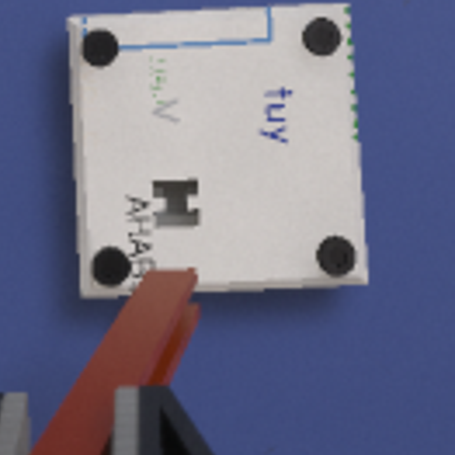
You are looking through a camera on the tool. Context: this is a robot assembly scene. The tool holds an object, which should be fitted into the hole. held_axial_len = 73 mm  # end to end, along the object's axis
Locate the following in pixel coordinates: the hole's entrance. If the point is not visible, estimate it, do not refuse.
(176, 203)

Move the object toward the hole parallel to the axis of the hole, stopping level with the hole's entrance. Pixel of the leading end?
(169, 240)

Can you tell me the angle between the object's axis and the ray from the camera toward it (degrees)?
18 degrees

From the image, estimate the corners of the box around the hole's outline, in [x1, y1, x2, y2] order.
[152, 179, 200, 228]

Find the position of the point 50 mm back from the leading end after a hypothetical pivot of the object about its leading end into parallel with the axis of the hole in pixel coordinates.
(182, 385)

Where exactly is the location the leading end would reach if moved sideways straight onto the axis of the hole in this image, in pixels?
(182, 248)

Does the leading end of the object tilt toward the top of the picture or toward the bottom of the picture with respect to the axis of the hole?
Up

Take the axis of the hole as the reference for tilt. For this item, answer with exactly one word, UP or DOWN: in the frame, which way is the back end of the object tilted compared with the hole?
DOWN

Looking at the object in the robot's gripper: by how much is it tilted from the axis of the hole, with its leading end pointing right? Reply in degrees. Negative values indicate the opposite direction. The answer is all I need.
10

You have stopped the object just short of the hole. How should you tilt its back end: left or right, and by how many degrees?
Right, 10°

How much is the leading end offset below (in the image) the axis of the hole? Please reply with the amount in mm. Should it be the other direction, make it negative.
6.2

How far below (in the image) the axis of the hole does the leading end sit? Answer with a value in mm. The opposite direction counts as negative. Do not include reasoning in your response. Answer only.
6.2

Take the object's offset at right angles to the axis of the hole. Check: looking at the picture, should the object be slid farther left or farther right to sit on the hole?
Farther right

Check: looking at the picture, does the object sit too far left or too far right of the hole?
Too far left

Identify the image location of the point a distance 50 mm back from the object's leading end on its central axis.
(105, 420)

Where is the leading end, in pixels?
(174, 293)

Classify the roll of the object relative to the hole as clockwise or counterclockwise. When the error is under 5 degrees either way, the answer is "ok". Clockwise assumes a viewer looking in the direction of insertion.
ok
